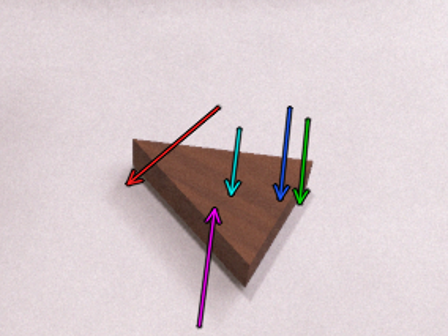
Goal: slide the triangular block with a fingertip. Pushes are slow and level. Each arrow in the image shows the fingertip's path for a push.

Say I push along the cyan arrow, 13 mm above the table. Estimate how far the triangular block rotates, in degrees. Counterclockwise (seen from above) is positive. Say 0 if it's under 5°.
0
